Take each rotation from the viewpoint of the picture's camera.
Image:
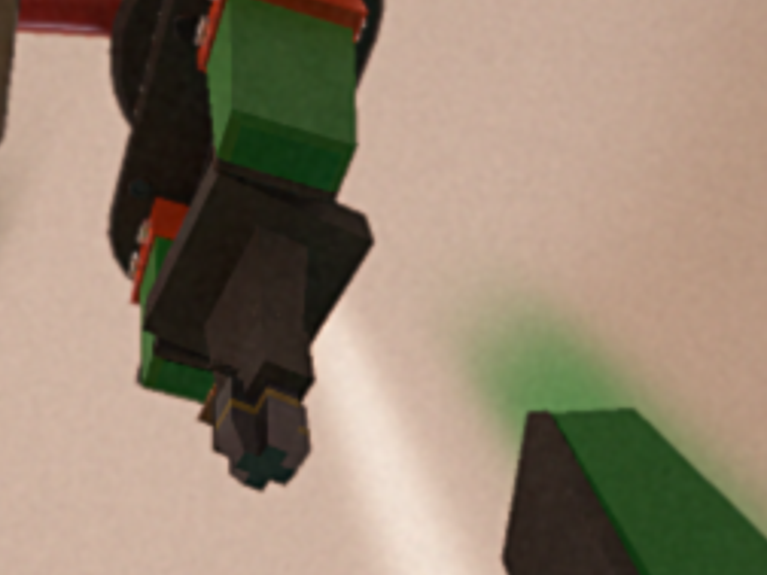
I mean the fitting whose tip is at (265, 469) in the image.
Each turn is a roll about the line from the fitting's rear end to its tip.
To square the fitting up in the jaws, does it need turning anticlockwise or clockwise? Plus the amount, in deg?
Anticlockwise, 7.8°
